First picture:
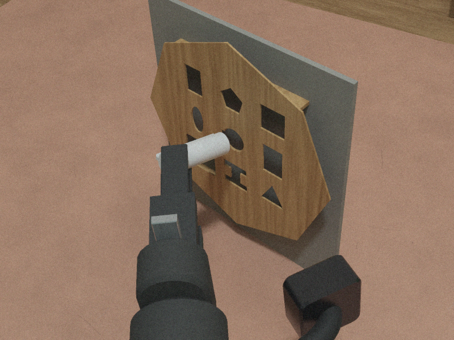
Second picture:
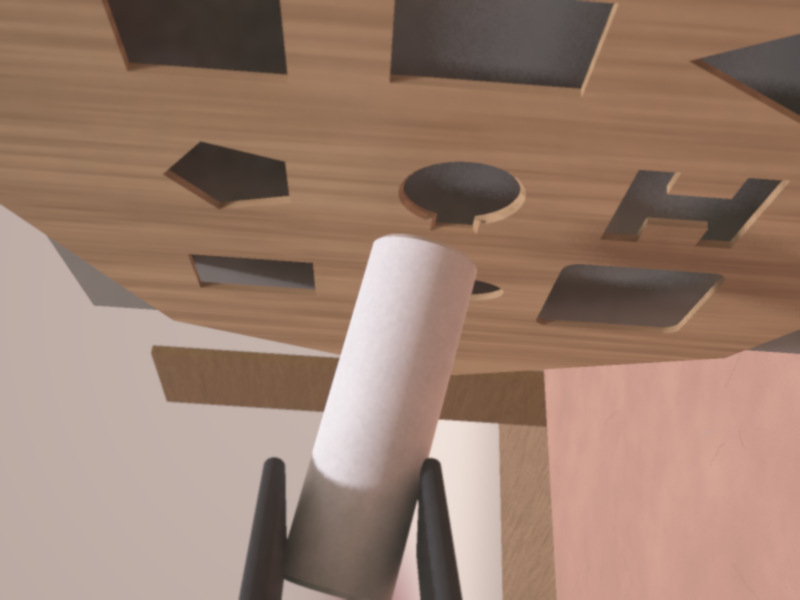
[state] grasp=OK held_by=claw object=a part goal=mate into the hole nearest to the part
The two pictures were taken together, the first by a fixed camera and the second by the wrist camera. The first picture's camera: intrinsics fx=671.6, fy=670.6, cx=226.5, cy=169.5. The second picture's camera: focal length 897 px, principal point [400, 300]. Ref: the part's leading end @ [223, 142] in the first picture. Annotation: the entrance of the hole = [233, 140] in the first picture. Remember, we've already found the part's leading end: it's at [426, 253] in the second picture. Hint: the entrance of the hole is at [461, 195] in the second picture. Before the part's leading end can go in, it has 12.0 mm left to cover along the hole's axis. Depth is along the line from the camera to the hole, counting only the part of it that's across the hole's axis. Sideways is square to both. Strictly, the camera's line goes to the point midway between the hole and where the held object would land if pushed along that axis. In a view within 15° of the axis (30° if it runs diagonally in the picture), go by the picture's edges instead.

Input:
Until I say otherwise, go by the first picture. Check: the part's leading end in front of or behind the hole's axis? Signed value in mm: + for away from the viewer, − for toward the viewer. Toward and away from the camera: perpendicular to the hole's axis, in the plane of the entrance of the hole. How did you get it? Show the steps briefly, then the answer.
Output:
The first picture: tip at [223, 142], hole at [233, 140]
The second picture: tip at [426, 253], hole at [461, 195]
Let g be the gap along the axis, d the offset away from the first picture's camera, and s the offset downward in the first picture
s ≈ -3.2 mm
In the first picture it looks 7.5 mm out along the axis: 0.84 g + 0.54 d = 7.5
In the second picture it looks -5.7 mm across the axis (right is positive): 0.72 d + 0.69 s = -5.7
Solving: g = 12.0 mm, d = -4.9 mm
Answer: -4.9
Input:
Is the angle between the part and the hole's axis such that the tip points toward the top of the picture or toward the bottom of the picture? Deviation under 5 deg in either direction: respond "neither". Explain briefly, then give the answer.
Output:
Tip at [223, 142]
30 mm back along its center line: [192, 154]
If it were straight, that would be at [196, 163]
The difference has a component of 9.5 px toward the top of the picture
At about 1.31 px/mm, that's 9.5 / 1.31 = 7.3 mm
Its rear end leans asin(7.3 / 30) = 14° that way, so its tip points toward the bottom of the picture
Answer: down
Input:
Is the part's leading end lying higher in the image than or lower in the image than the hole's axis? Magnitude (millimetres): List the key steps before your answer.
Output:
Tip at [223, 142], hole at [233, 140]
Gap along the axis ≈ 12.0 mm
Pushed straight in, it lands at [233, 135]
Its miss has a component of 4.0 px toward the top of the picture
Scale that way ≈ 1.25 px/mm
Offset = 4.0 / 1.25 = 3.2 mm
Answer: 3.2 mm higher
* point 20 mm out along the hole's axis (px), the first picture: [216, 153]
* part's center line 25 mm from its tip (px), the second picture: [387, 395]
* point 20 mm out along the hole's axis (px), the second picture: [458, 300]
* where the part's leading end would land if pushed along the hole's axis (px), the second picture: [429, 192]
